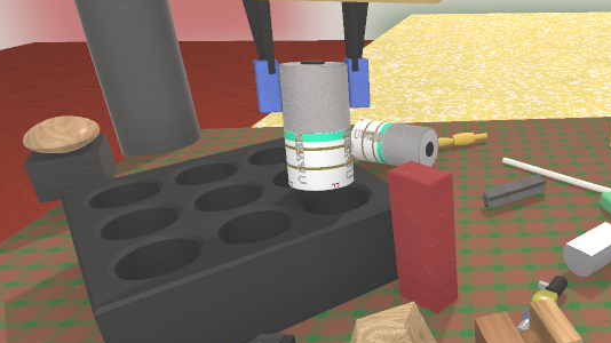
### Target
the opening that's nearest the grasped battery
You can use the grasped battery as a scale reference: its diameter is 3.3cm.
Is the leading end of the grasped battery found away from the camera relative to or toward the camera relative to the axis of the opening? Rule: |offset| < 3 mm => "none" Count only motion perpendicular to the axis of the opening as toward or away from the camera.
away
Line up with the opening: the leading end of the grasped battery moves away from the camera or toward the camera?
toward
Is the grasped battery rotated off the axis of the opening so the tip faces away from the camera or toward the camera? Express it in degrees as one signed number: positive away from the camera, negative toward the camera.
-7
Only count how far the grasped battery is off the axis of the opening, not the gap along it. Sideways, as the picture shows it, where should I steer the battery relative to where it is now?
Further right
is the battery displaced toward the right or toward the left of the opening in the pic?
toward the left
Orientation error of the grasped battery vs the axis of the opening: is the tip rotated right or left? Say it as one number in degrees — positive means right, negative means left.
-4
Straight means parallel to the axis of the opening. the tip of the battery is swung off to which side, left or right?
left
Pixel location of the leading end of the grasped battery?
[322, 181]
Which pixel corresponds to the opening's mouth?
[335, 197]
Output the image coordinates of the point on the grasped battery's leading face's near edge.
[323, 190]
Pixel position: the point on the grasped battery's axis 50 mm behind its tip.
[314, 86]
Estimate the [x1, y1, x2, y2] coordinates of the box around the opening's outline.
[301, 183, 368, 212]
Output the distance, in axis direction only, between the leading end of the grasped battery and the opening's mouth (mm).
4.7 mm
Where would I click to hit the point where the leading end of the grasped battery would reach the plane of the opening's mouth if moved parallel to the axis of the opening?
[323, 189]
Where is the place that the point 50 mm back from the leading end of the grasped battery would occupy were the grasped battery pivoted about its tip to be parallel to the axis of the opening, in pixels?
[307, 89]
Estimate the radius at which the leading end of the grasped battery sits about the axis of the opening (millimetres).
13.0 mm
